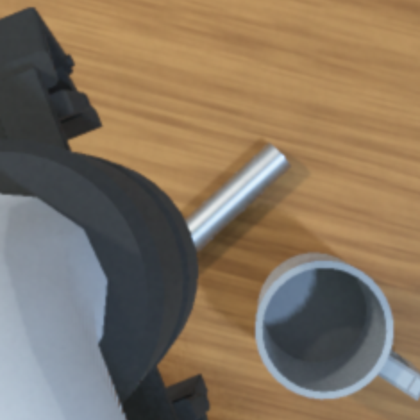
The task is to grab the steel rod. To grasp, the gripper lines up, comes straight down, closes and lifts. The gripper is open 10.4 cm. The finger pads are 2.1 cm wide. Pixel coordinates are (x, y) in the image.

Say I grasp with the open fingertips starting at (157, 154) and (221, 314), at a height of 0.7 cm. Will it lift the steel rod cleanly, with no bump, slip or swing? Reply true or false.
true
